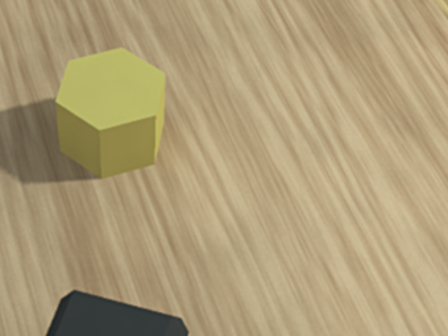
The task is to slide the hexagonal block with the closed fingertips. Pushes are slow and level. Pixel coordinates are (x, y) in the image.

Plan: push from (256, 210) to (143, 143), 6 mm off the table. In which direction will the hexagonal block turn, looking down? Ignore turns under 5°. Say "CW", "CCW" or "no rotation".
no rotation
